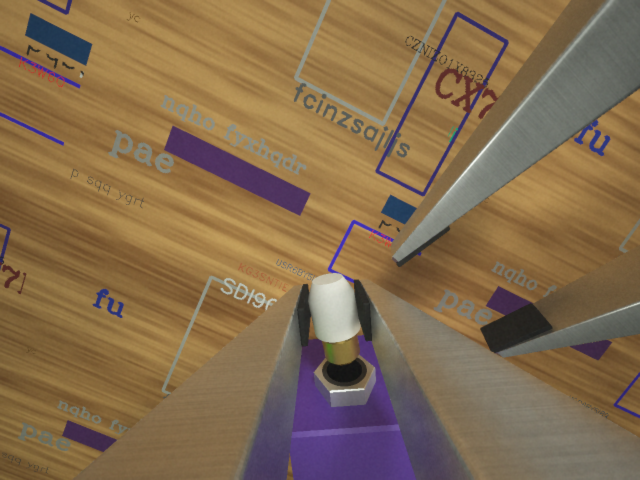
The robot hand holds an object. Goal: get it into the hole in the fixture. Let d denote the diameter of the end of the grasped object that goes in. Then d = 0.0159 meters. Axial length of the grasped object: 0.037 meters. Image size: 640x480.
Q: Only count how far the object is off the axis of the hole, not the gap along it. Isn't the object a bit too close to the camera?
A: Yes
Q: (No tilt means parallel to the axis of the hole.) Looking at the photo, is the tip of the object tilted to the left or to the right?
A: To the right.
